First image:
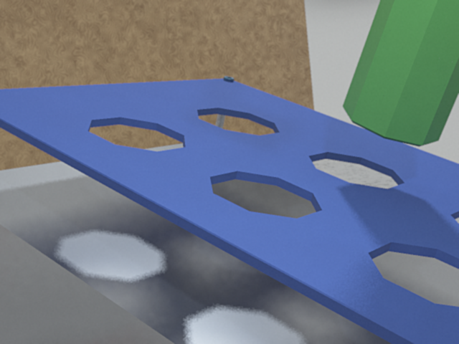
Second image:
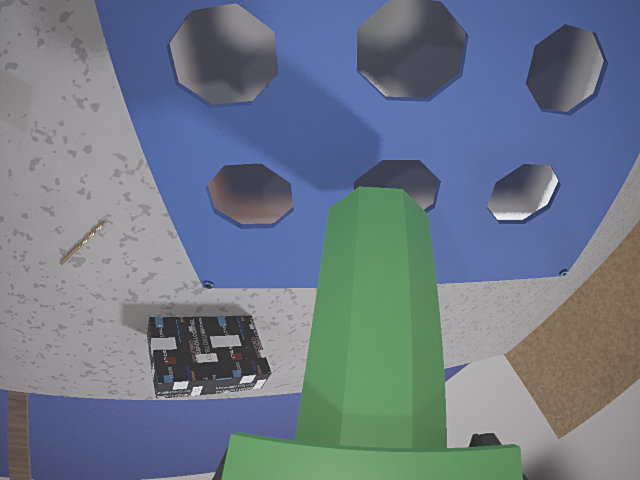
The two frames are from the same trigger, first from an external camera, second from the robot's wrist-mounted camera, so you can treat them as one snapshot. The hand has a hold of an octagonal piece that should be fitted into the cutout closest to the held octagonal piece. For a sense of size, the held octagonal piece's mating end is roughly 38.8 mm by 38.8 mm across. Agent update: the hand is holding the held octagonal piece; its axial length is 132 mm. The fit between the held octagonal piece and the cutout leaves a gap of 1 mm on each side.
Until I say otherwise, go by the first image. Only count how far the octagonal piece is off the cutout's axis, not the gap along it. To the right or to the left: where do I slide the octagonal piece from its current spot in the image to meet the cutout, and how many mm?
To the left, 8.5 mm
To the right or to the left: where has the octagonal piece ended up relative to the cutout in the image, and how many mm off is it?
To the right, 8.5 mm
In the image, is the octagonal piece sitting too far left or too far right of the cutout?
Right
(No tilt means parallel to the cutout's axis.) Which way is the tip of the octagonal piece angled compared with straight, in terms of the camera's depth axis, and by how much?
Away from the camera, 3.8°
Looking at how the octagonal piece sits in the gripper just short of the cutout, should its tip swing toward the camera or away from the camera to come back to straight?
Its tip should swing 3.8° toward the camera.
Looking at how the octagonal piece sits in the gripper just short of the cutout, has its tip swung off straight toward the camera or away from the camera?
Its tip has swung 3.8° away from the camera.
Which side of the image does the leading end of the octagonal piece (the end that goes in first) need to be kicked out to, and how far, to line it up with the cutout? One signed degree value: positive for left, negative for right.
-5.0°
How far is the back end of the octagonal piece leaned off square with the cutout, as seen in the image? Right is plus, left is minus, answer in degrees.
5.0°
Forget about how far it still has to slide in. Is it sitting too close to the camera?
Yes
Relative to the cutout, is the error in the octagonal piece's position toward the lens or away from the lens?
Toward the lens
